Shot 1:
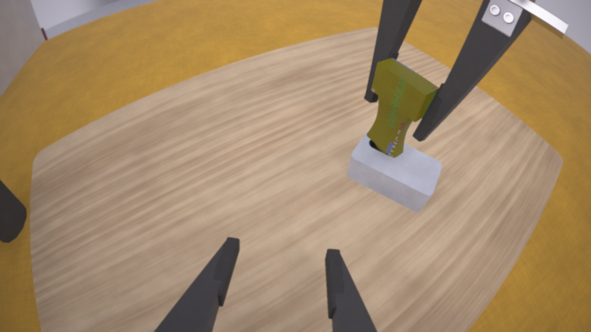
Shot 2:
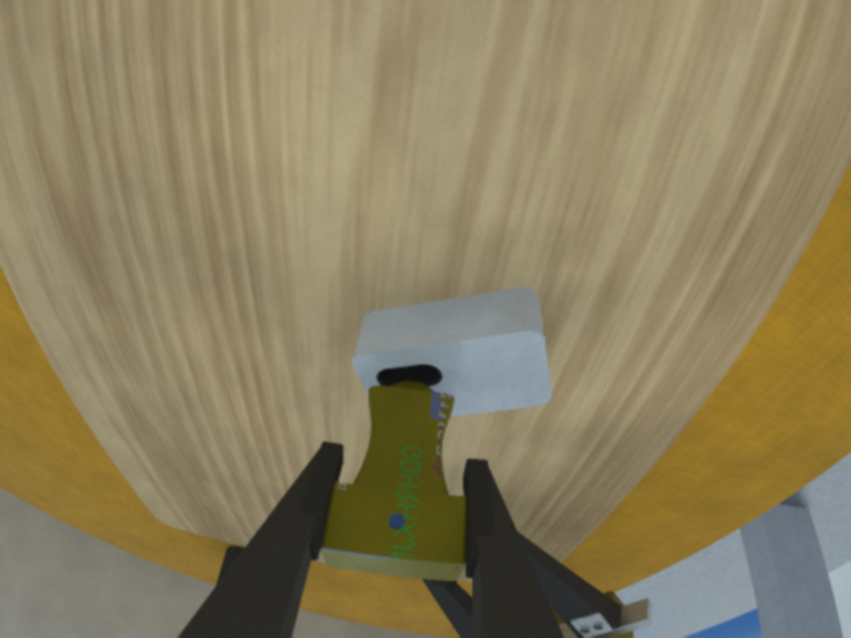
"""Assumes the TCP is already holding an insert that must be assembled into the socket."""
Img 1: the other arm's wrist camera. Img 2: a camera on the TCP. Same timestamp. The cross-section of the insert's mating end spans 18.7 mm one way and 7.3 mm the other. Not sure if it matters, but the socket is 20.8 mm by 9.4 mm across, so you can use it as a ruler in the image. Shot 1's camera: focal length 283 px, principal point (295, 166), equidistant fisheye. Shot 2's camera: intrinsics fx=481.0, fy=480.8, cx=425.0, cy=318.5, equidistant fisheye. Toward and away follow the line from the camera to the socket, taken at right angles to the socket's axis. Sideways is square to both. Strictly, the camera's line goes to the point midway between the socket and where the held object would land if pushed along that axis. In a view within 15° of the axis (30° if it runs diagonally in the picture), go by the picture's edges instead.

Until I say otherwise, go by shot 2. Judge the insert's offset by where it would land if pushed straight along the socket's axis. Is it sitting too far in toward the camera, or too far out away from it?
Too far out away from it
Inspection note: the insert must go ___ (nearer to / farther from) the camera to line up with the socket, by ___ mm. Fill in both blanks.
Nearer to, 3 mm
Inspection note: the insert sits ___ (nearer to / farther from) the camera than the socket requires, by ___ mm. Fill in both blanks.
Farther from, 3 mm
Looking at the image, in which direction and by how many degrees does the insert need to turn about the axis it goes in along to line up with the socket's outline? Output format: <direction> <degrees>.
counterclockwise 21
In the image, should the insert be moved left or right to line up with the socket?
Left
